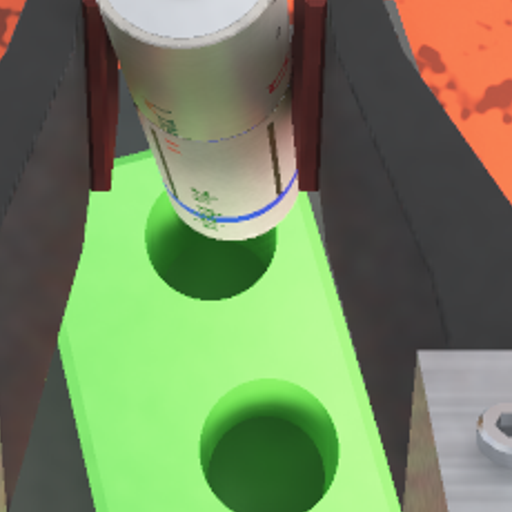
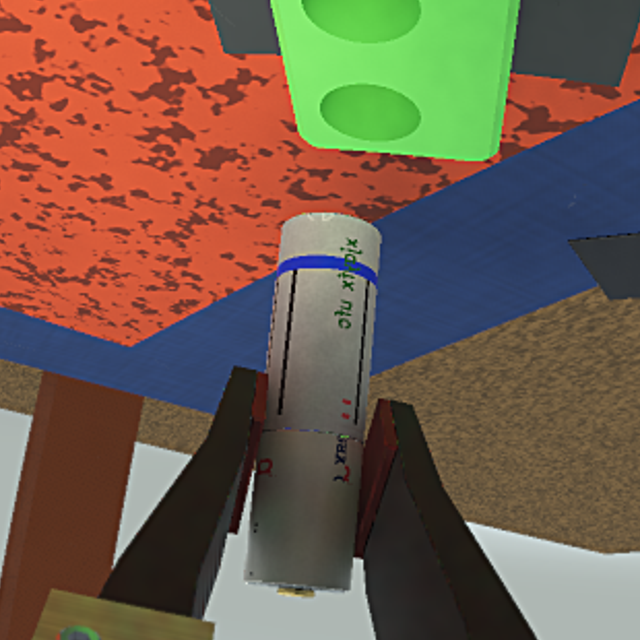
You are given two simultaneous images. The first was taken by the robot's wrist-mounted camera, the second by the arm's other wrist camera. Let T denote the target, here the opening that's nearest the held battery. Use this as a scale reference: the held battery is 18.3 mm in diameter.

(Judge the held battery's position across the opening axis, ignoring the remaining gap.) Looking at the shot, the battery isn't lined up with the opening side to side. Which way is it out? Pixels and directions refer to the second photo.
Left

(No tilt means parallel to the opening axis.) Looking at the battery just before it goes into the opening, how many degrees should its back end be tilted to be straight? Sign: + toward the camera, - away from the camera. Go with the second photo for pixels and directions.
+3°

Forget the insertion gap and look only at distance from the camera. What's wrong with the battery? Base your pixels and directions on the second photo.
Too far from the camera.

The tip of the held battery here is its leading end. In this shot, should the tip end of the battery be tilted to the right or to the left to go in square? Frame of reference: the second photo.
It should be tilted to the right.

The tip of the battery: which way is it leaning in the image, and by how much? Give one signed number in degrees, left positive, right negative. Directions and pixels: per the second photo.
3°
